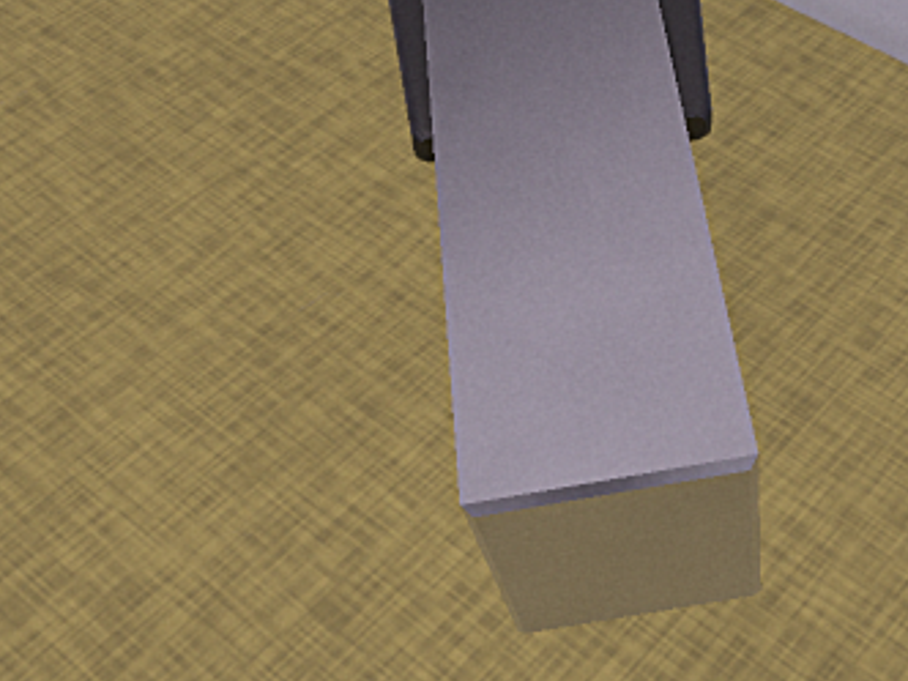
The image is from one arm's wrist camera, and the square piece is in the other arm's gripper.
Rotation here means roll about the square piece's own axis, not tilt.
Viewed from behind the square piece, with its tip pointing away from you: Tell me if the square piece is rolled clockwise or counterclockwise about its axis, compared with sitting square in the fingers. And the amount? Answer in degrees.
7° clockwise
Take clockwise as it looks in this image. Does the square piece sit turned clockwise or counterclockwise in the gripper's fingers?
Counterclockwise
